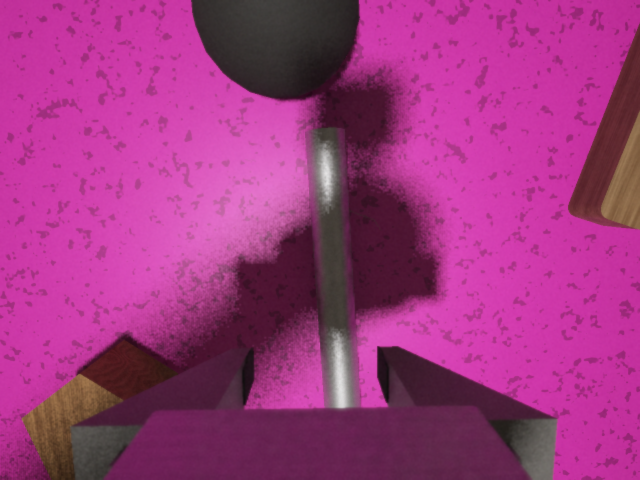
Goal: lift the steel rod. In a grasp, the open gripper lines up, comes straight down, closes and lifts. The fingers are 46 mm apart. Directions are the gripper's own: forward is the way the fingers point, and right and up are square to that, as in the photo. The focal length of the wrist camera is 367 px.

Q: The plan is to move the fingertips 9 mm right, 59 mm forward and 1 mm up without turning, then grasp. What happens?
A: It's held firmly, and lifts cleanly.

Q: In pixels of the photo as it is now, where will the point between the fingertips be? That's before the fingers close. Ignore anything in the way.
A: [331, 309]

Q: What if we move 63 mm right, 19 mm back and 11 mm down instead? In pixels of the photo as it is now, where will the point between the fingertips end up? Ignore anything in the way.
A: [506, 416]

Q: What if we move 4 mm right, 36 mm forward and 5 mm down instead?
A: [323, 338]

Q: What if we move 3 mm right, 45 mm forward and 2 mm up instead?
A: [321, 317]

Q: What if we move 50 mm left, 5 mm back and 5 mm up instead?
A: [175, 358]
